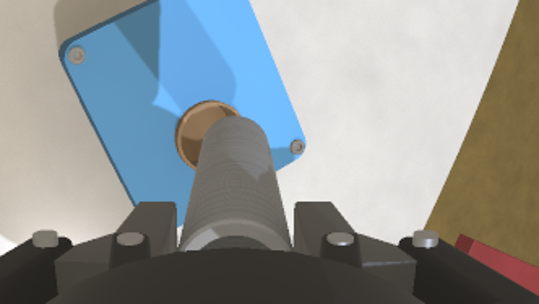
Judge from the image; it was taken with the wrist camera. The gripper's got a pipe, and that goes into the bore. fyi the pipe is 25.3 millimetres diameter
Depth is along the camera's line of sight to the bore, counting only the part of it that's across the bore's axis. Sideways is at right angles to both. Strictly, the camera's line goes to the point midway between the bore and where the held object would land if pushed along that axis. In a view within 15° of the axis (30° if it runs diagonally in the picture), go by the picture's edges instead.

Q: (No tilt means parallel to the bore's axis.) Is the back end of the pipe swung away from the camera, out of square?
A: No

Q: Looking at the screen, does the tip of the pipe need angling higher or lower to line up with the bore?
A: Lower

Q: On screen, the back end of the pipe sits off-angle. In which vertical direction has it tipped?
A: Down
